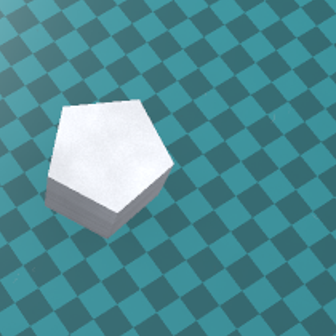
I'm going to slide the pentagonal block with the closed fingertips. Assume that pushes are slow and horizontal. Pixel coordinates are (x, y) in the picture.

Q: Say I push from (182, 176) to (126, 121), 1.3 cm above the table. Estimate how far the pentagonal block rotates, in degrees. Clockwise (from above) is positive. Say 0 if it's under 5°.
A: -41
